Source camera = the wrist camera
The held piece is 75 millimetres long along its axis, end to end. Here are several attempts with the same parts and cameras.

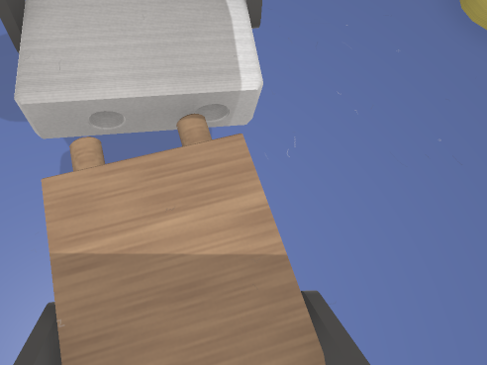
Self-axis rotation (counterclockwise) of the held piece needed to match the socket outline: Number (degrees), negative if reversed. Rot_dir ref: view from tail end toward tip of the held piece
0

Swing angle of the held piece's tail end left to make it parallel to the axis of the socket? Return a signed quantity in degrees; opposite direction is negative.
10

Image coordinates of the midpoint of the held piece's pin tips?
x=138, y=131

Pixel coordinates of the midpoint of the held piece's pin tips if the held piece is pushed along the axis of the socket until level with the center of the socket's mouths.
x=138, y=119

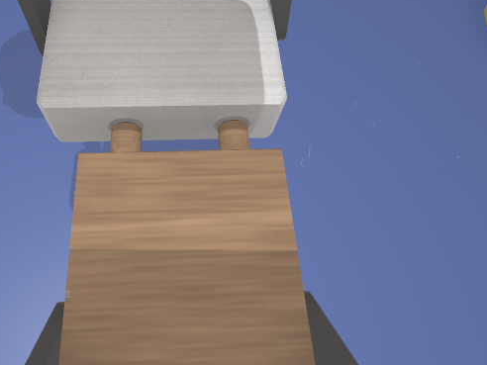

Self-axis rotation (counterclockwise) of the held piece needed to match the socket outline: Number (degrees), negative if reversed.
0

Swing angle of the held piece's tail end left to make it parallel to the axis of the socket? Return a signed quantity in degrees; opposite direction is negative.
0

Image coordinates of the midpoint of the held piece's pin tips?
x=179, y=126

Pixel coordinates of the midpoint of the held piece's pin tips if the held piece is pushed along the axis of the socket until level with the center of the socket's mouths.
x=179, y=126

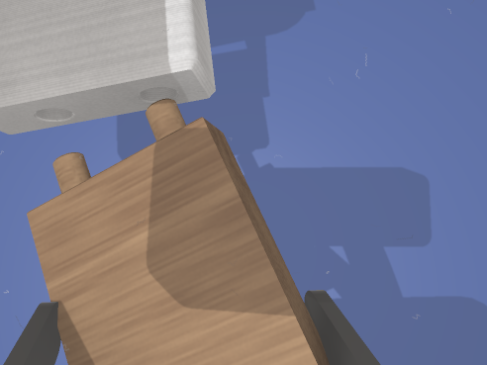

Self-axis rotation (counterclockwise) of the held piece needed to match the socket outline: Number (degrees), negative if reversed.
-5

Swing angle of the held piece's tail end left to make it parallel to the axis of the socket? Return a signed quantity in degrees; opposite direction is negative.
16

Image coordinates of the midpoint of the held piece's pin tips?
x=112, y=133

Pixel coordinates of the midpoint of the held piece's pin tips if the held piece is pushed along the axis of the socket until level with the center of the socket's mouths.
x=111, y=109

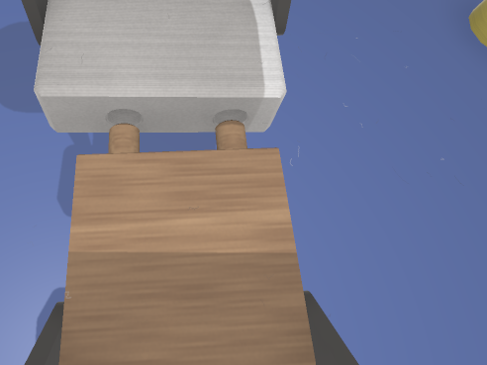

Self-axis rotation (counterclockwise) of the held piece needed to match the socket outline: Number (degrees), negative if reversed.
-2

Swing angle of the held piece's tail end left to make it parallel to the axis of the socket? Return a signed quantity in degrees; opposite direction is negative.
1

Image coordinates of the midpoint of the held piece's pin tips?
x=177, y=127

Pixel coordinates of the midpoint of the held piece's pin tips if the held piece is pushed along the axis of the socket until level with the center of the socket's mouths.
x=177, y=122

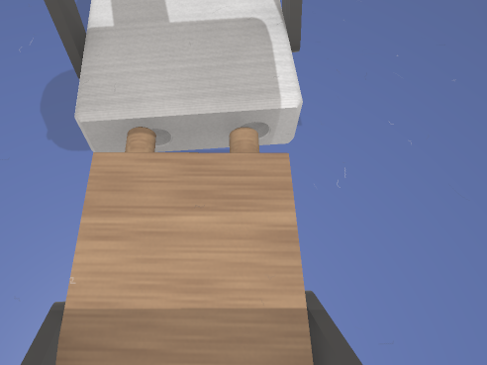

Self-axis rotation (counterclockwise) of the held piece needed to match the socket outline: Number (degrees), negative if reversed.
2

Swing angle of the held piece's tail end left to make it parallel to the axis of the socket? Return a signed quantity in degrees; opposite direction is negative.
-4

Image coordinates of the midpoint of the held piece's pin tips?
x=192, y=133

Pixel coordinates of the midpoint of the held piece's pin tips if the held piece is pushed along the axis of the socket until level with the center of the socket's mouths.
x=192, y=128

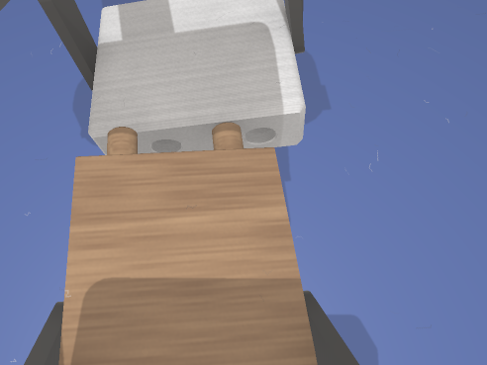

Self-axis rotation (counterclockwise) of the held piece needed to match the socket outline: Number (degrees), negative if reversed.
12

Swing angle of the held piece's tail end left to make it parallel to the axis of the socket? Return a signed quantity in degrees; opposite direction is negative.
2

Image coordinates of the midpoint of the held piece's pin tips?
x=174, y=131

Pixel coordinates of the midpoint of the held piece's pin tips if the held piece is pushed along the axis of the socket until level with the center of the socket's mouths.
x=174, y=124

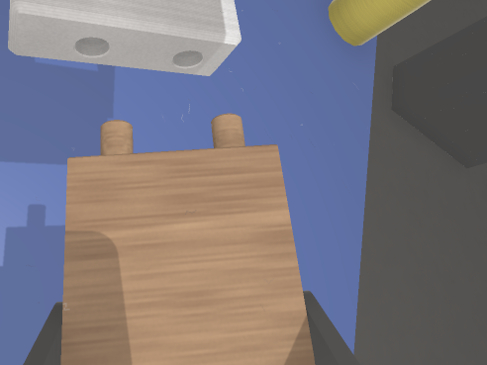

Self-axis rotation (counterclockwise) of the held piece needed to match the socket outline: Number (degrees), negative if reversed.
-21

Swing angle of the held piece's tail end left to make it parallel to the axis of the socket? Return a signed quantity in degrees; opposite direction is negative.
-2

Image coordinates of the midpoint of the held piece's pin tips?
x=171, y=122

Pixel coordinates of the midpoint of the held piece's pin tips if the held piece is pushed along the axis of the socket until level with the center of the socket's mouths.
x=163, y=45

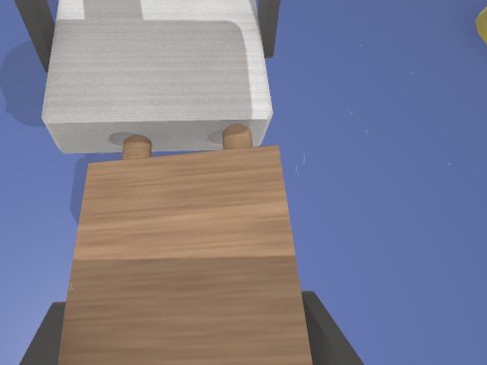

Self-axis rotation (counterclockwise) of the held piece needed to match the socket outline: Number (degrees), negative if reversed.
-11

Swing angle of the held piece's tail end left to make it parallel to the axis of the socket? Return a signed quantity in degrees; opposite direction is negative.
-2

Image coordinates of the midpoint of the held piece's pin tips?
x=186, y=136

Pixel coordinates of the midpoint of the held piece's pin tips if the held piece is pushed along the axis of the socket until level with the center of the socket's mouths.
x=186, y=134
